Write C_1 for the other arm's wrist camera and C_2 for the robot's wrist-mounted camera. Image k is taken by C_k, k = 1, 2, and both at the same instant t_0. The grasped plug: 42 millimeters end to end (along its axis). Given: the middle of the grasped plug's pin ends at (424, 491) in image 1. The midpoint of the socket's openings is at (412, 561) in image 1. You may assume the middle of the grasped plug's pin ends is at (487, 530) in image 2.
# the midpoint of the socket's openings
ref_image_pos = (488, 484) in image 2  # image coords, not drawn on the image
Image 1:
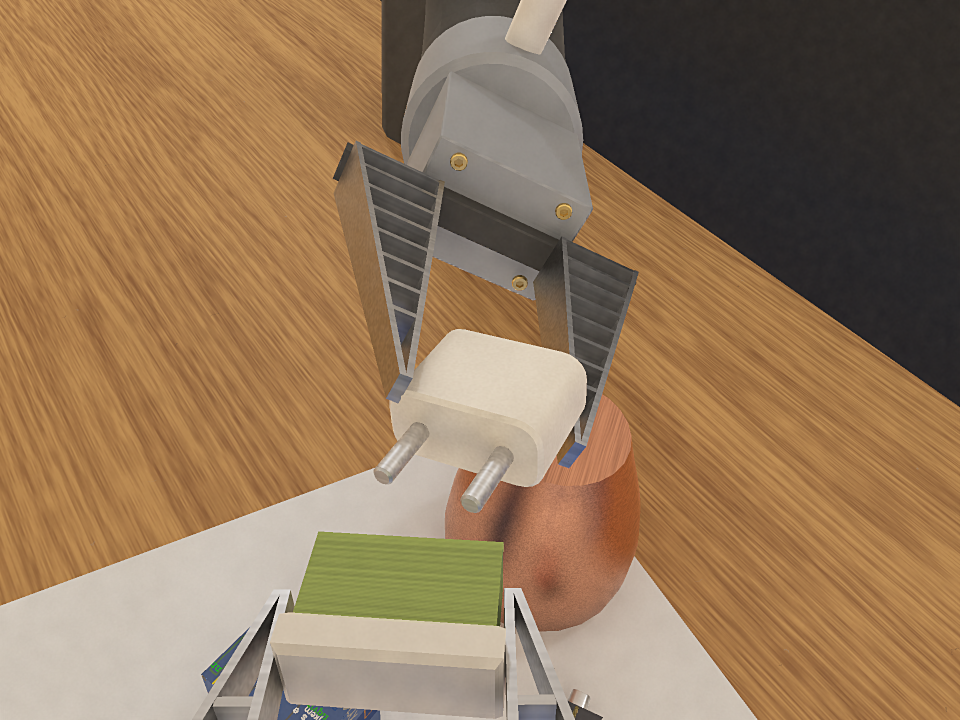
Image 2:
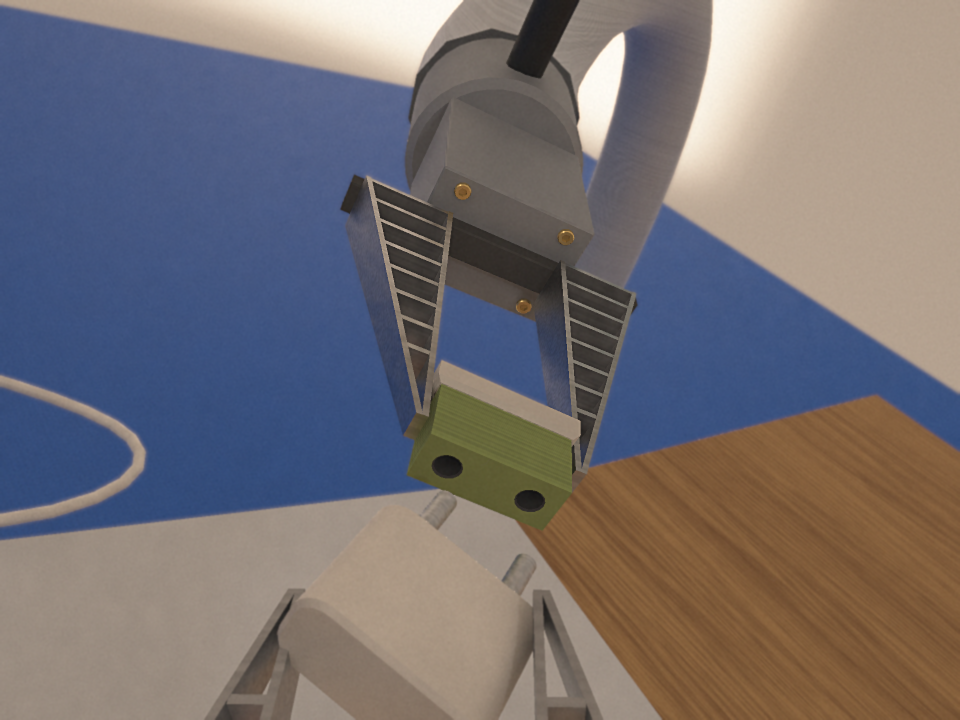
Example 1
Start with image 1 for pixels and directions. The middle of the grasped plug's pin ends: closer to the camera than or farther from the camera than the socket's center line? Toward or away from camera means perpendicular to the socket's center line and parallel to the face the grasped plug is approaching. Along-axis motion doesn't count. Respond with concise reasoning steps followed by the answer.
Image 1: tip at (424, 491), socket at (412, 561)
Image 2: tip at (487, 530), socket at (488, 484)
Let g be the gap along the axis, d the offset away from image 1's camera, and s the offset to the right in image 1
s ≈ -0.2 mm
In image 1 it looks 12.9 mm out along the axis: 0.79 g - 0.61 d = 12.9
In image 2 it looks 8.6 mm out along the axis: 0.69 g + 0.71 d - 0.14 s = 8.6
Solving: g = 14.7 mm, d = -2.2 mm
=> closer

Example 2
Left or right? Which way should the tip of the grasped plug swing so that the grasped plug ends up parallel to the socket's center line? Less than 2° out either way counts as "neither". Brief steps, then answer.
Tip at (424, 491)
30 mm back along its center line: (492, 400)
If it were straight, that would be at (444, 390)
The difference has a component of 49.2 px right
At about 4.61 px/mm, that's 49.2 / 4.61 = 10.7 mm
Its back end leans asin(10.7 / 30) = 21° that way, so its tip points left
=> right

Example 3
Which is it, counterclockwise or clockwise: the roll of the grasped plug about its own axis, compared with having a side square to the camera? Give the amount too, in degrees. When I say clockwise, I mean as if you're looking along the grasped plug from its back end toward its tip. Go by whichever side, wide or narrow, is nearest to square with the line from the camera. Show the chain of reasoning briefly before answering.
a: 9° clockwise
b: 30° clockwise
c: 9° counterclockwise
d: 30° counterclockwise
Across its tip, its midline runs from (372, 474) to (479, 508)
Square to the camera, that would run from (375, 454) to (473, 528)
So it's rolled about 30° clockwise
=> b

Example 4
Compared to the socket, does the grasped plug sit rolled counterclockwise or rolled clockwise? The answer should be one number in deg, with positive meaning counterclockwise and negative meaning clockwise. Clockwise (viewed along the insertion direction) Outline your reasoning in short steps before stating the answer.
Across its tip, its midline runs from (372, 474) to (479, 508)
Matched to the socket, that would run from (372, 472) to (480, 510)
So it's rolled about 2° clockwise
=> -2

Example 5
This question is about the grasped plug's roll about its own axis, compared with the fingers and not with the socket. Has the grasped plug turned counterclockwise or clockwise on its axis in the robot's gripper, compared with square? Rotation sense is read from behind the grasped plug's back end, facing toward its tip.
clockwise
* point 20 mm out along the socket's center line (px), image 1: (428, 479)
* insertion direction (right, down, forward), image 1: [-0.08, 0.60, -0.79]
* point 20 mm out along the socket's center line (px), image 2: (480, 559)
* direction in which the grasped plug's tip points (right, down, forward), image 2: [0.40, -0.40, 0.82]
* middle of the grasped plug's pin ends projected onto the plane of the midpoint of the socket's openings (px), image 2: (492, 476)
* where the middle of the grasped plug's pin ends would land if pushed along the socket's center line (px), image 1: (412, 552)

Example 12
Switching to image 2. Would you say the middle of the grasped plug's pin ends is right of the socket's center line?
yes

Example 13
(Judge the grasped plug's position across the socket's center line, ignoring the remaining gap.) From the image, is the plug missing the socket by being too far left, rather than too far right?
No
